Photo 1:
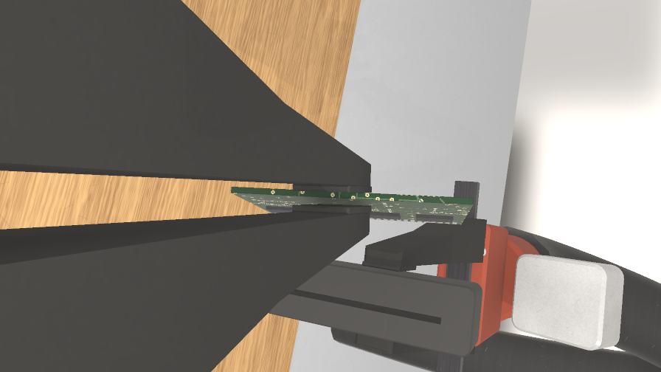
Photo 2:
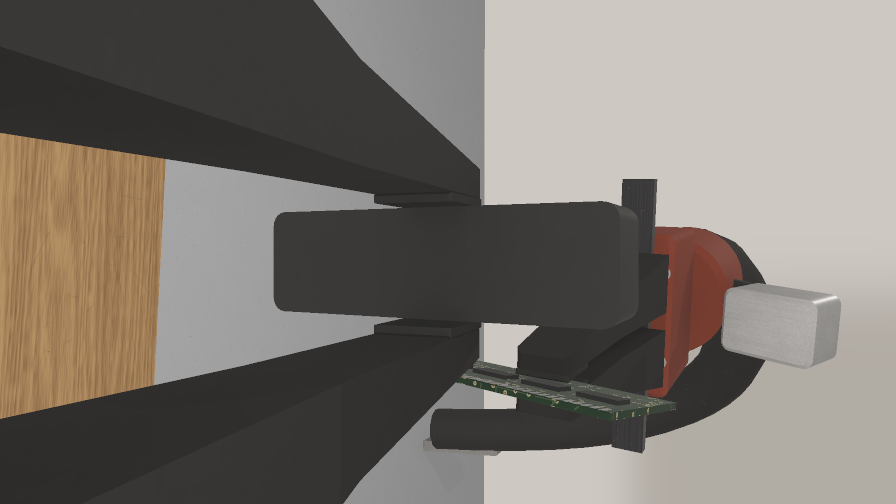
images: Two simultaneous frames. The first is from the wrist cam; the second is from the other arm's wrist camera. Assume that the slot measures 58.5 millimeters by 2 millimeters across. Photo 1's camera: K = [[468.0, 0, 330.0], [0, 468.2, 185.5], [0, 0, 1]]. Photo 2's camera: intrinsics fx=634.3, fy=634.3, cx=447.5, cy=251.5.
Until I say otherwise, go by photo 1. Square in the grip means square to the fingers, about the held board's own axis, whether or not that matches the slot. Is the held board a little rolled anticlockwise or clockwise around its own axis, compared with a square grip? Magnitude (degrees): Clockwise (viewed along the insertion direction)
1 deg clockwise

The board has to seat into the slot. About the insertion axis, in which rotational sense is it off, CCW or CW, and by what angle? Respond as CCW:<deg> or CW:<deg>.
CCW:4

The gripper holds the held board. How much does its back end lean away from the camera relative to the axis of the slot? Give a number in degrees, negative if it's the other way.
-14

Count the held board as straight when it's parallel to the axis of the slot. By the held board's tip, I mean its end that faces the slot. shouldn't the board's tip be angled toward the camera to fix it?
yes

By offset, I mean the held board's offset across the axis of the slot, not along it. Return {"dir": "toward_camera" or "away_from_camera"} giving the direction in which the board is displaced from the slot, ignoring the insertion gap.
{"dir": "toward_camera"}

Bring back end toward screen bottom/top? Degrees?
Toward screen bottom, 4°

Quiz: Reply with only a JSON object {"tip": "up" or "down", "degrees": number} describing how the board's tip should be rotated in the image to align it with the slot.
{"tip": "up", "degrees": 4}

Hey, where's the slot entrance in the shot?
(350, 303)

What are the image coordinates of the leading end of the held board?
(363, 216)

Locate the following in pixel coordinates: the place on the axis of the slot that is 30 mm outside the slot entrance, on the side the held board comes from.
(308, 316)

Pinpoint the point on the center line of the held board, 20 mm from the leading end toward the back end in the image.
(354, 205)

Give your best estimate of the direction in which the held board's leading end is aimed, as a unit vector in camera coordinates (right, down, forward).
[0.19, 0.21, 0.96]

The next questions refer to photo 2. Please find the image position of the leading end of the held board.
(486, 386)

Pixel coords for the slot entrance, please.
(448, 256)

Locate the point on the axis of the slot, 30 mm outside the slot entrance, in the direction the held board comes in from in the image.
(503, 256)

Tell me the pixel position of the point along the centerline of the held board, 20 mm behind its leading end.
(535, 383)

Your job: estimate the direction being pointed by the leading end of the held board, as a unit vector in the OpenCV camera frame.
[-0.64, -0.13, -0.76]

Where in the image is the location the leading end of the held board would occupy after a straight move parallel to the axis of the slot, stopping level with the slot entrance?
(468, 395)

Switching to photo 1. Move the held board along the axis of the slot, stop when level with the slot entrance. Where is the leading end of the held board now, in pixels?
(373, 217)

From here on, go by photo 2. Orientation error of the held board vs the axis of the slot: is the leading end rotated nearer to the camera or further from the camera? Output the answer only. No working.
Further

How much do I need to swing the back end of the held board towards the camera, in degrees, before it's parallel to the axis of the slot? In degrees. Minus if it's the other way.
-11
